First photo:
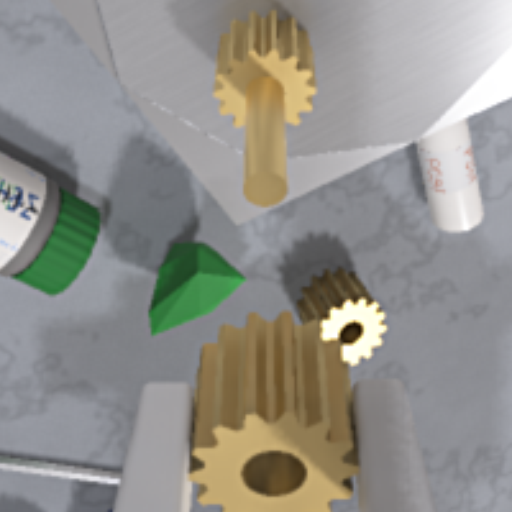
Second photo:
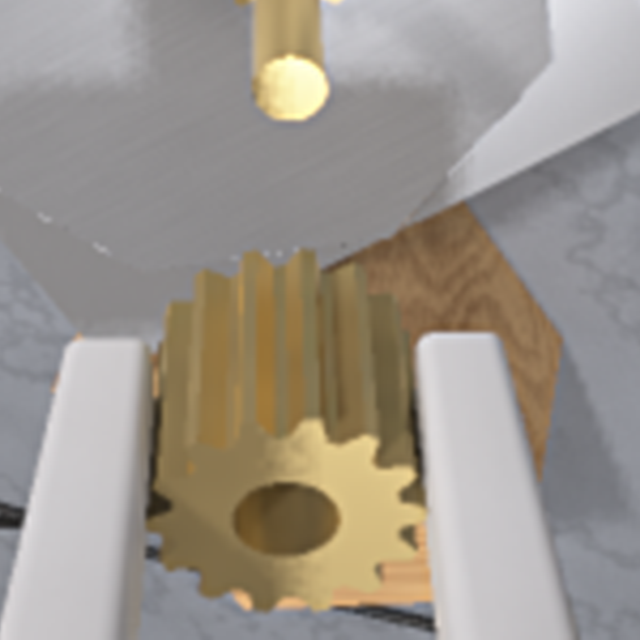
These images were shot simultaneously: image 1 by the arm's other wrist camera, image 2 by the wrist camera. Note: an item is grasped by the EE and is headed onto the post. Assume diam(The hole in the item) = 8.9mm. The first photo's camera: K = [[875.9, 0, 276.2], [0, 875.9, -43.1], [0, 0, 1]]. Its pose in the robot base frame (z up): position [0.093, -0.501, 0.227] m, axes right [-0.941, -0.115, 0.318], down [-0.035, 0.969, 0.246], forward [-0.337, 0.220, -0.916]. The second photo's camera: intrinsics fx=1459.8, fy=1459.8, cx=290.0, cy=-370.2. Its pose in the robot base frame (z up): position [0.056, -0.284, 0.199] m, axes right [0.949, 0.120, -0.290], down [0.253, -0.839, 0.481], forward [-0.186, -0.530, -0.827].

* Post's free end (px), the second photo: [289, 89]
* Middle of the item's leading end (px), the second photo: [284, 342]
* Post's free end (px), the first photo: [265, 189]
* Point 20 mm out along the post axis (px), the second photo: [292, 208]
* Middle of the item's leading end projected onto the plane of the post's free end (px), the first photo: [271, 193]
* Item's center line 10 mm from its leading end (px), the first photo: [273, 425]
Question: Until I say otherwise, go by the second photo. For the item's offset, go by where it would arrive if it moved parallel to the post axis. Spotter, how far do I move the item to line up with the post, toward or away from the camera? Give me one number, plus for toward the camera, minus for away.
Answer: -1.0 mm
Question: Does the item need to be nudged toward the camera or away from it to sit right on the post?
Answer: Away from it
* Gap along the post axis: 39.0 mm
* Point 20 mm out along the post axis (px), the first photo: [265, 268]
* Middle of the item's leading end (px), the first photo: [272, 368]
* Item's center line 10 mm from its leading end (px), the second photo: [285, 438]
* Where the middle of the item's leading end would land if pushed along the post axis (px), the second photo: [279, 82]
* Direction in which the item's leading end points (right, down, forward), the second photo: [-0.01, -0.39, 0.92]
